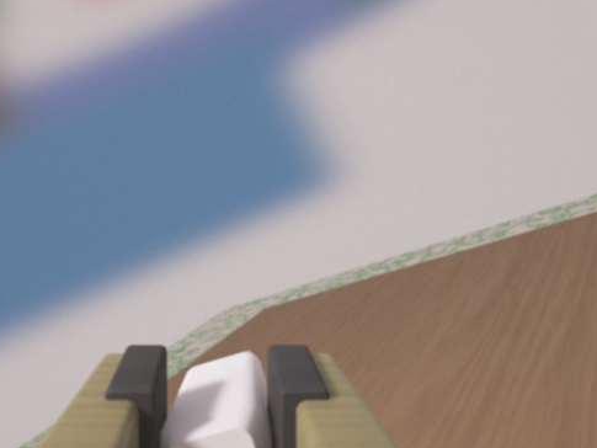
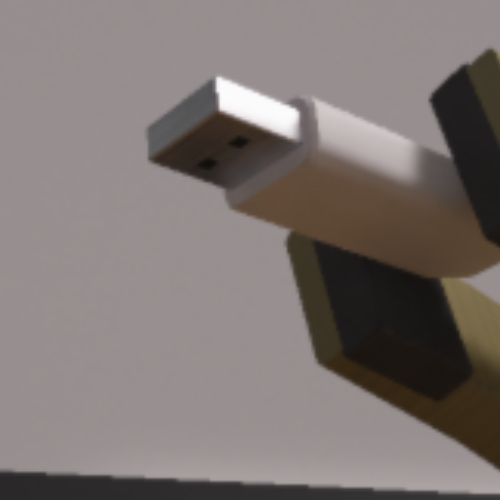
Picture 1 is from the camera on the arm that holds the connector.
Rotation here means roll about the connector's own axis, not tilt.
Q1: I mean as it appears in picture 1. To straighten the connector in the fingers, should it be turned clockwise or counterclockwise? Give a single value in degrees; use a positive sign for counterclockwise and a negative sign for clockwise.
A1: -16.5
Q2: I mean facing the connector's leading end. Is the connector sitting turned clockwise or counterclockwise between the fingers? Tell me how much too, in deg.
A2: 16.5 degrees clockwise
